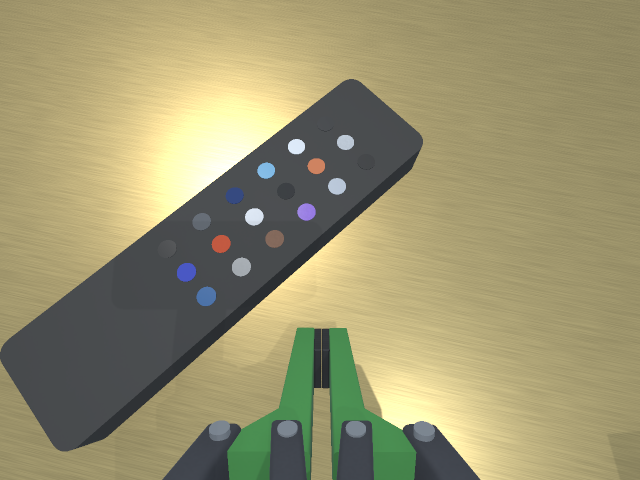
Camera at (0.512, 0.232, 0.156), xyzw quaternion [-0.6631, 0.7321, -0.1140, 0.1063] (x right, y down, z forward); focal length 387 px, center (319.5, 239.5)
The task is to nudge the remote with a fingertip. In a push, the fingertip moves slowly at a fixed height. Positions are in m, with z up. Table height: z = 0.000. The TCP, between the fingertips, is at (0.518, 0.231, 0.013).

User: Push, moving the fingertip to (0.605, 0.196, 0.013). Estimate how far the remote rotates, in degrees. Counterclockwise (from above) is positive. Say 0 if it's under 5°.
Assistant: 14

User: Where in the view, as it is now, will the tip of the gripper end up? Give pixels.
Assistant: (382, 129)

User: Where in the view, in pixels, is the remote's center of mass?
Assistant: (234, 244)

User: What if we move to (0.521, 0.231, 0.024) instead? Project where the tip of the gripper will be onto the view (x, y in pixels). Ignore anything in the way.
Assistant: (321, 336)
